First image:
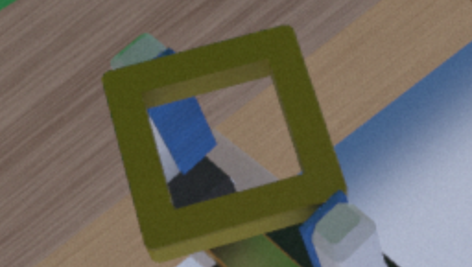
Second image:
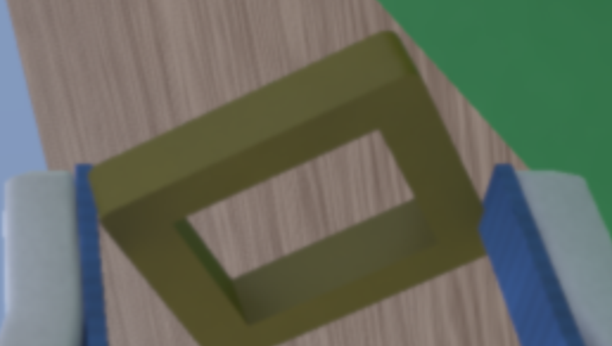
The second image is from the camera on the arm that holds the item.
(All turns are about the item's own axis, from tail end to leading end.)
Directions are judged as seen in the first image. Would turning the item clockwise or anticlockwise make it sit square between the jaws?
anticlockwise

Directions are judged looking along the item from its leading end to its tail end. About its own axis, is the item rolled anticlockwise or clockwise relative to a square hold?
clockwise
